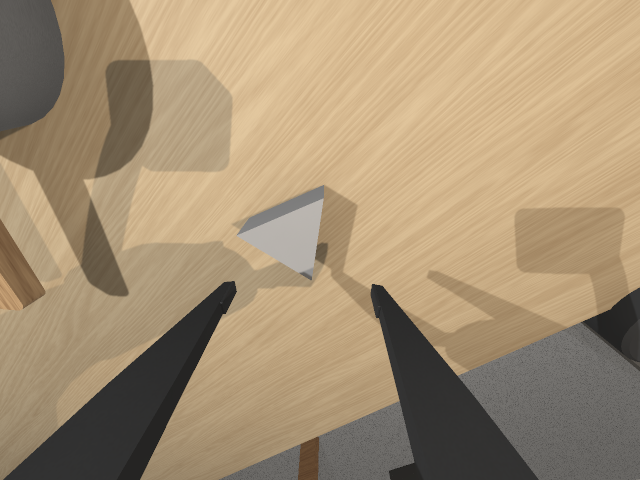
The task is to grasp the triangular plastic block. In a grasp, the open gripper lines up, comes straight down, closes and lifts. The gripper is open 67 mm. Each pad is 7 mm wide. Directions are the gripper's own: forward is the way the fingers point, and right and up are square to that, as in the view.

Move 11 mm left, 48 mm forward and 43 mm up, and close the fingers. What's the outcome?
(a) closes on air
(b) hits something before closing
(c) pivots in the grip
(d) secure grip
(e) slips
a

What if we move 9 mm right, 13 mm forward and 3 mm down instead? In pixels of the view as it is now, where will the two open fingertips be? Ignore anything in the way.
(261, 276) and (383, 278)

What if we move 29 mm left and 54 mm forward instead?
(220, 235) and (315, 236)

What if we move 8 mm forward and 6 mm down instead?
(243, 284) and (367, 287)

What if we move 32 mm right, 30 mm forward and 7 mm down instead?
(305, 264) and (413, 267)

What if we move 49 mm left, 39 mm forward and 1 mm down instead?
(182, 246) and (285, 248)

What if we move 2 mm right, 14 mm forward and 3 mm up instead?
(247, 265) and (371, 267)

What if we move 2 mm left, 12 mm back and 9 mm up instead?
(218, 287) and (373, 290)

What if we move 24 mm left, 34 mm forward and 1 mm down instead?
(216, 251) and (322, 253)
